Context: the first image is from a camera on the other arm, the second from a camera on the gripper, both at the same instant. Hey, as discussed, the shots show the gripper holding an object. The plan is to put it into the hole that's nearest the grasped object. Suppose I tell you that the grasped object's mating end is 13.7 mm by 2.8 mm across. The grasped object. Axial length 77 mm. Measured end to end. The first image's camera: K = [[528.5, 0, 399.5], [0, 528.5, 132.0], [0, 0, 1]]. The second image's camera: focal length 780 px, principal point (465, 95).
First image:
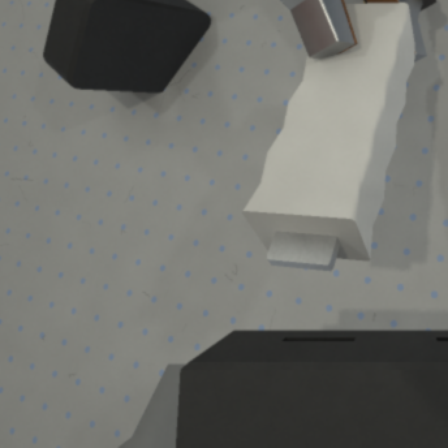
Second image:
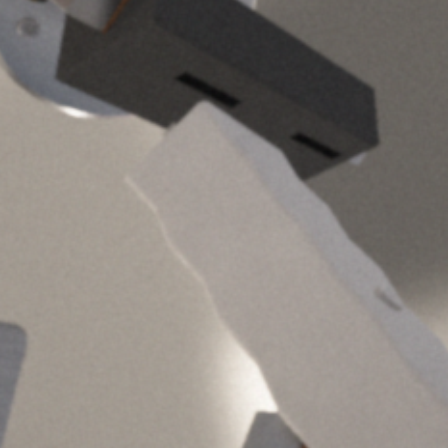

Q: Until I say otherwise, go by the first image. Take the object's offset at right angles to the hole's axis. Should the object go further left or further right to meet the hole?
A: right
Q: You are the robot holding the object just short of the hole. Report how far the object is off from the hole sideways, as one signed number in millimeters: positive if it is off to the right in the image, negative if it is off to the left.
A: -4.3 mm
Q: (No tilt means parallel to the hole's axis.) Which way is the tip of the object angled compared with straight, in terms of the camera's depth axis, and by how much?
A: Toward the camera, 29°
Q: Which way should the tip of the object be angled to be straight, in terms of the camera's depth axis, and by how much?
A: Away from the camera, 29°
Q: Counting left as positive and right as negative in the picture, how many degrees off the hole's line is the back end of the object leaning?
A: -15°
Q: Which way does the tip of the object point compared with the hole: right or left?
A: Left
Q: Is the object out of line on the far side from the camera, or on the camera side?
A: On the far side from the camera, 2.4 mm.
